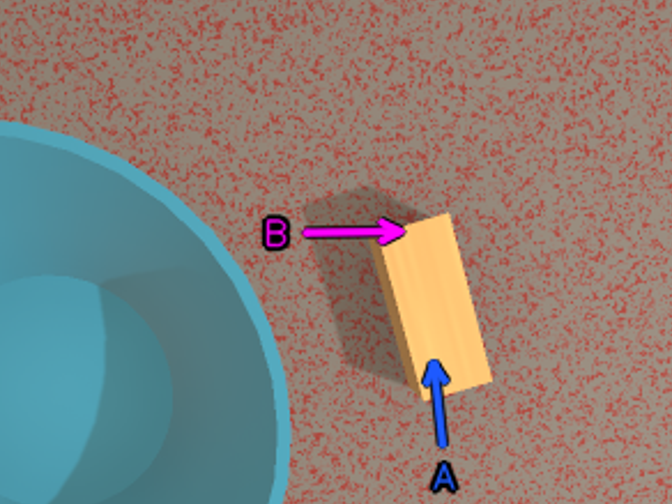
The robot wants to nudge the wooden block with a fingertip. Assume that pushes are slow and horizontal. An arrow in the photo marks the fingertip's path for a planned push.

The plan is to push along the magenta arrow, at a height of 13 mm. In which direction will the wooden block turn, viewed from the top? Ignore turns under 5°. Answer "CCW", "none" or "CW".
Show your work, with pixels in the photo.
The push goes from [306, 232] to [400, 231].
In the photo, it goes mostly right.
The center of mass is at [427, 305].
The push's line passes above the center of mass.
Pushing right, above the center of mass, turns it clockwise.
Answer: CW
